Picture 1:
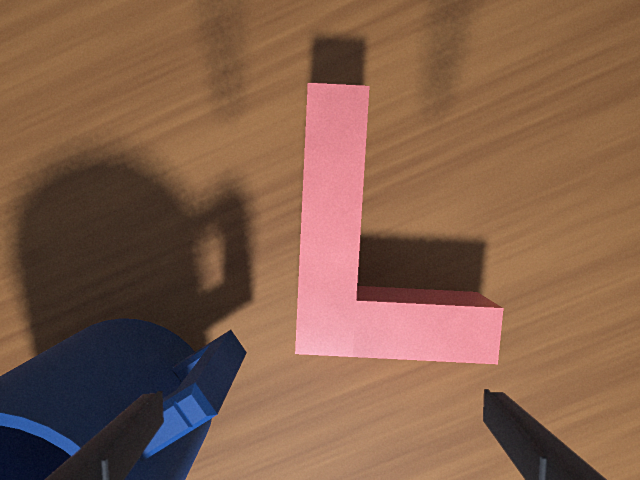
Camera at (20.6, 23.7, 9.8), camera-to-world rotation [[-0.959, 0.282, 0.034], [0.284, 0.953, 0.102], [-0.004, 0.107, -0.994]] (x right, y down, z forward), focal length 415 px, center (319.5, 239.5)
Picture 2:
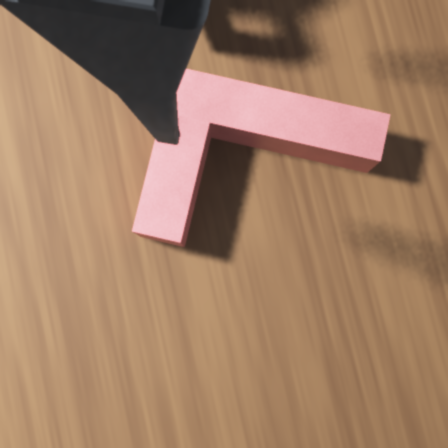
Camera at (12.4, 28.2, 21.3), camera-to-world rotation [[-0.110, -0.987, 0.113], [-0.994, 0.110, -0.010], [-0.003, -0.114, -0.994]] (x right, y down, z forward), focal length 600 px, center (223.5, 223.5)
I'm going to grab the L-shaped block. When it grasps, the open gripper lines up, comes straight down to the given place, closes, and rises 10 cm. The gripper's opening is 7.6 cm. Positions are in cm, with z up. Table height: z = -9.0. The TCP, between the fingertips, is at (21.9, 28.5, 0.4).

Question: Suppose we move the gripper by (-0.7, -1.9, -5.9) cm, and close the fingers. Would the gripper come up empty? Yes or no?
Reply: Yes

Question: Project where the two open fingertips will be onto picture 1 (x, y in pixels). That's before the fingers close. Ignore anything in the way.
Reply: (225, 275) and (428, 273)

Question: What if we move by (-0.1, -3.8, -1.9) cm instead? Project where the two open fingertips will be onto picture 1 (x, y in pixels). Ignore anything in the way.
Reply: (147, 243) and (425, 241)

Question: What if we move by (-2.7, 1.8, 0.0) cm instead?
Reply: (293, 445) and (610, 443)

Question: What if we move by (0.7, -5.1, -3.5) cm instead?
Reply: (131, 204) and (376, 202)
